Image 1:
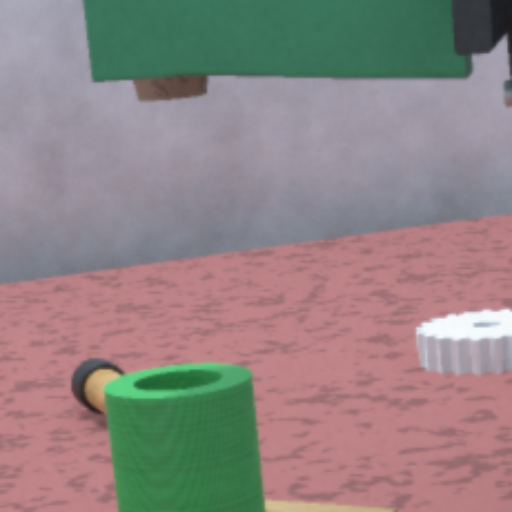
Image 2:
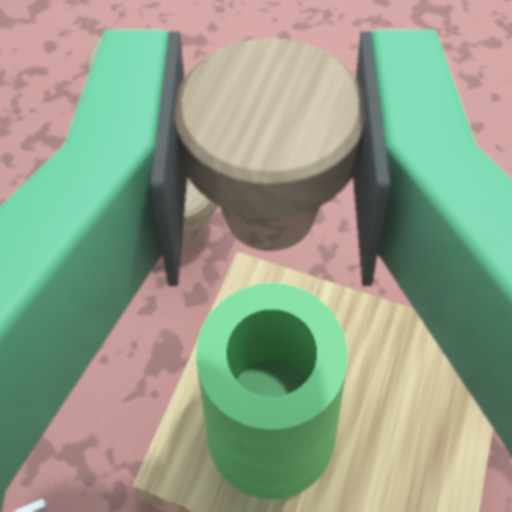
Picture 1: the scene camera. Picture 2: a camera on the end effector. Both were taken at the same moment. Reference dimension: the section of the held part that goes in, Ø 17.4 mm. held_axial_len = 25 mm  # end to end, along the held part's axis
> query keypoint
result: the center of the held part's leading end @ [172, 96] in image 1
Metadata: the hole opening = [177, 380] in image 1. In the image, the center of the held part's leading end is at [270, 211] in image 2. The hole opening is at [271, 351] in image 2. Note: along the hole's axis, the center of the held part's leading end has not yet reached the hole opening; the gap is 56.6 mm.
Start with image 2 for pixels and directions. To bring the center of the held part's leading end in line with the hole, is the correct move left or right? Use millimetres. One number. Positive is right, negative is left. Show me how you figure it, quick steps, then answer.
Lower end at [270, 211], hole at [271, 351]
Gap along the axis ≈ 56.6 mm
Pushed straight in, it lands at [270, 376]
Its miss has a component of 1.7 px left
Scale that way ≈ 5.06 px/mm
Offset = 1.7 / 5.06 = 0.3 mm
Answer: 0.3

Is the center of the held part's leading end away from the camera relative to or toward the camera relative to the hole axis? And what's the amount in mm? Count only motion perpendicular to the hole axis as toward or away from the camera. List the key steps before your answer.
Image 2: lower end at [270, 211], hole at [271, 351]
Image 1: lower end at [172, 96], hole at [177, 380]
Let g be the gap along the axis, d the offset away from image 2's camera, and s the offset to the right in image 2
s ≈ -0.3 mm
In image 2 it looks 19.4 mm out along the axis: 0.42 g + 0.91 d = 19.4
In image 1 it looks 55.0 mm out along the axis: 0.98 g + 0.05 d + 0.21 s = 55.0
Solving: g = 56.4 mm, d = -4.7 mm
Answer: toward, 4.7 mm
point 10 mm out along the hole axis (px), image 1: [172, 332]
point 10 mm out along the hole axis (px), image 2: [271, 327]
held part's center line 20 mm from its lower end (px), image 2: [270, 124]
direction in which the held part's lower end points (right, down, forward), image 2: [0.00, 0.71, 0.70]
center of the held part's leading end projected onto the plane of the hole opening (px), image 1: [202, 379]
